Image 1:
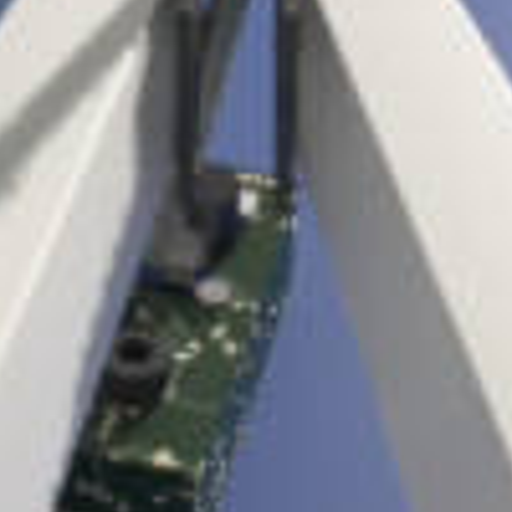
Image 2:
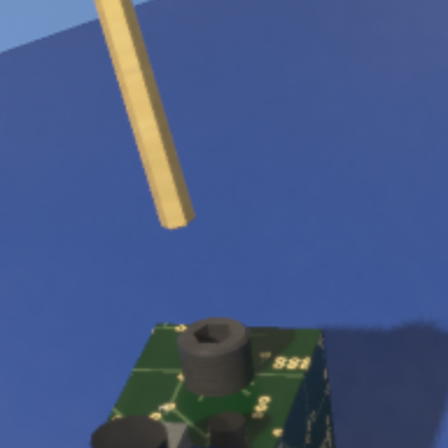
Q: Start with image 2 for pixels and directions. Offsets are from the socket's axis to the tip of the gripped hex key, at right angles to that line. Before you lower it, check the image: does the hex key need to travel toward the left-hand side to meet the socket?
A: No
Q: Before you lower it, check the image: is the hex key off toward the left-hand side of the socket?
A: Yes
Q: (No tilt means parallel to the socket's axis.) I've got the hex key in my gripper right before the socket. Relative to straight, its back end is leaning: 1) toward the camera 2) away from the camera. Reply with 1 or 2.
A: 2
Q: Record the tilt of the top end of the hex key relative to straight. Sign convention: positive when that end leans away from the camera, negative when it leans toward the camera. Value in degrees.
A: 8°
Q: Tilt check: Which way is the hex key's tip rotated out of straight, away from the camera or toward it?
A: The tip is rotated 8° toward the camera.
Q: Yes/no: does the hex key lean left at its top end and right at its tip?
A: yes
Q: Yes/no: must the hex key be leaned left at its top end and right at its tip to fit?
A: no
